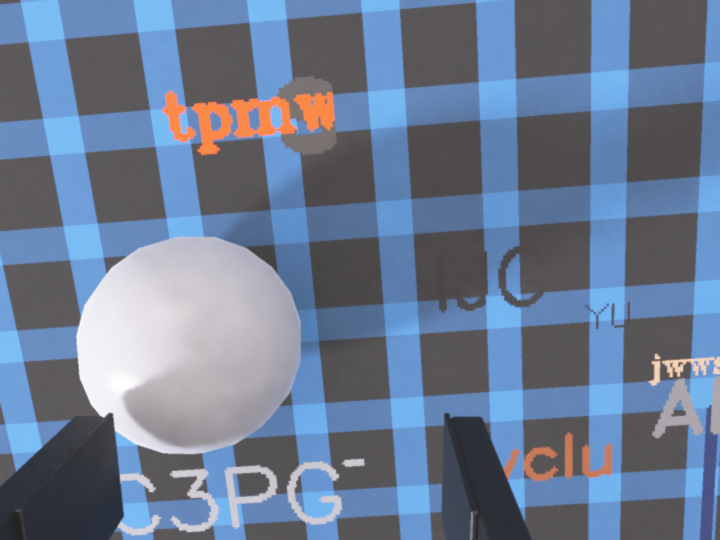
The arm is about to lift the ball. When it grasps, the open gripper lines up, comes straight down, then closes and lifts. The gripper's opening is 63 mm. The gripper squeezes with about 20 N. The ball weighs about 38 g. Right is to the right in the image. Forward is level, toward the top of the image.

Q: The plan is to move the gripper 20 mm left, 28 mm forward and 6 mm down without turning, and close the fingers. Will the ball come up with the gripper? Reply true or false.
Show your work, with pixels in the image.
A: Open fingertips: (16, 320) and (339, 319)
Their height above the table: 46 mm
Way in: clear.
The fingers overlap it by 4 mm from their tips.
They meet a corner or a slope.
That's too steep for friction to hold.
Answer: false
